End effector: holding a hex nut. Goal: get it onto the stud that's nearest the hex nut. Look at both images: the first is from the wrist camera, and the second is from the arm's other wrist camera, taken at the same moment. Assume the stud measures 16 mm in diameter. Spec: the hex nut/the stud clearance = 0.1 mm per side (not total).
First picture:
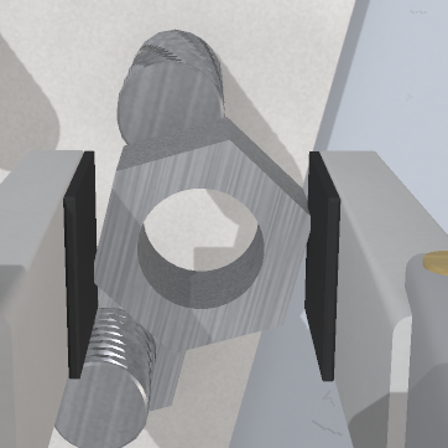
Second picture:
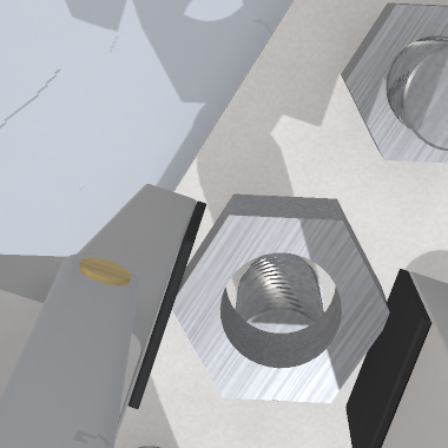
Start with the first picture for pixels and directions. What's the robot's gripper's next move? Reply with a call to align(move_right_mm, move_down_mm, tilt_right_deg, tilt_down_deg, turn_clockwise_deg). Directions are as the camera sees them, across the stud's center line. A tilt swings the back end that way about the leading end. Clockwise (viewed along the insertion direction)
align(-4.5, -13.3, 0, 0, 0)
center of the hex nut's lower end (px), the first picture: x=200, y=216
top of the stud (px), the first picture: x=170, y=115
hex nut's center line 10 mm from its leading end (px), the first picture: x=200, y=240
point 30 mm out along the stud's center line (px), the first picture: x=162, y=171
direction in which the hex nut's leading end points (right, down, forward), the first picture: [0.03, -0.24, 0.97]
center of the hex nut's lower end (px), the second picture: x=280, y=281
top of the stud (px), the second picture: x=279, y=356
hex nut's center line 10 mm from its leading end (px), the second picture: x=280, y=302
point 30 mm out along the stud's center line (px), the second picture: x=279, y=444
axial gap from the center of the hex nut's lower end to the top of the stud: 5.5 mm
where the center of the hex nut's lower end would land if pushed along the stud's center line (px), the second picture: x=280, y=270
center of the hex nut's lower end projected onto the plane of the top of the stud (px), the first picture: x=200, y=204
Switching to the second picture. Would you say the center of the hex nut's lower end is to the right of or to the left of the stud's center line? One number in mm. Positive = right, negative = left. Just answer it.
0.2
